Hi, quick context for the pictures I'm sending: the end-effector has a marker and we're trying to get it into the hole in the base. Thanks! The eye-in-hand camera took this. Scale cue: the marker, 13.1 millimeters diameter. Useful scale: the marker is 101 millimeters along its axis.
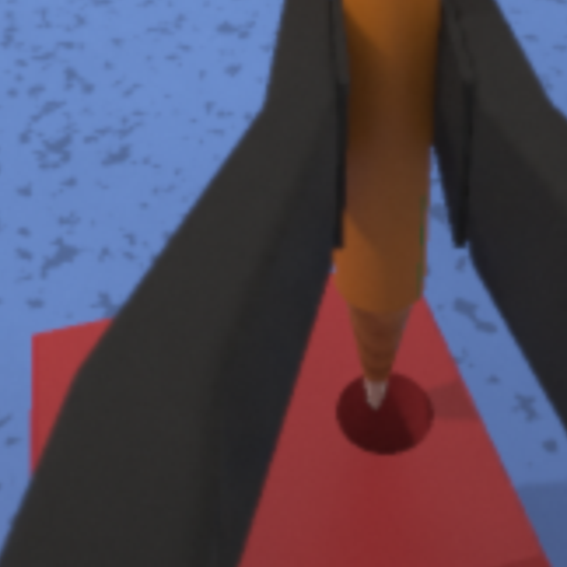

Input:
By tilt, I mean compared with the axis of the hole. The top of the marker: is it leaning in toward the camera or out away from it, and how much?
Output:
Out away from the camera, 2 degrees

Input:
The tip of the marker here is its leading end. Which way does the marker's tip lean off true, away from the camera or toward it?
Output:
Toward

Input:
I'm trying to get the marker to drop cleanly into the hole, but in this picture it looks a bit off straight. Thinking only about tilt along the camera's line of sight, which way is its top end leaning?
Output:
Away from the camera

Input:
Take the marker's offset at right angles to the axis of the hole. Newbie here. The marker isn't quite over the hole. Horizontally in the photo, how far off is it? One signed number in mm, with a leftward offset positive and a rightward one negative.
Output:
+1 mm
